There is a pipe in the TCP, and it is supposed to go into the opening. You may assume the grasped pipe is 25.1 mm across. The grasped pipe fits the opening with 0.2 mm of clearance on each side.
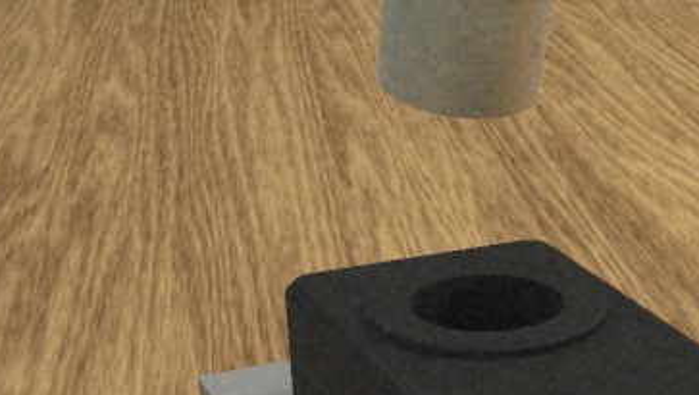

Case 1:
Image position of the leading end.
(457, 84)
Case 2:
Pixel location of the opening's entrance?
(486, 301)
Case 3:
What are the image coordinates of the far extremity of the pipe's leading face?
(459, 53)
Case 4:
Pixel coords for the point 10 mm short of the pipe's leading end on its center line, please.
(465, 20)
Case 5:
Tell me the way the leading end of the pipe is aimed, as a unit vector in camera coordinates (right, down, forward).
[-0.12, 0.78, 0.62]
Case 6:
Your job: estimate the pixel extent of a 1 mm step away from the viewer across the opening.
2.2
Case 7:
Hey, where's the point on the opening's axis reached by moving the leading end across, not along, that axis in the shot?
(485, 92)
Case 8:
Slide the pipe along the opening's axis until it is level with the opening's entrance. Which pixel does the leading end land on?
(460, 290)
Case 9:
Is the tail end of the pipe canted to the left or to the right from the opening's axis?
Right
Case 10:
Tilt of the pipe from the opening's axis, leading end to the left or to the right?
Left
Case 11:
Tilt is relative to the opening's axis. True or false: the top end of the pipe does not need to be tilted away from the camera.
False
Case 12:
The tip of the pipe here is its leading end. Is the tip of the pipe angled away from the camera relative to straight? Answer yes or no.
yes
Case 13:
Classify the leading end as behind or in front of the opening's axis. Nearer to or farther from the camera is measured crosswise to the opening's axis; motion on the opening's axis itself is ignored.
Behind
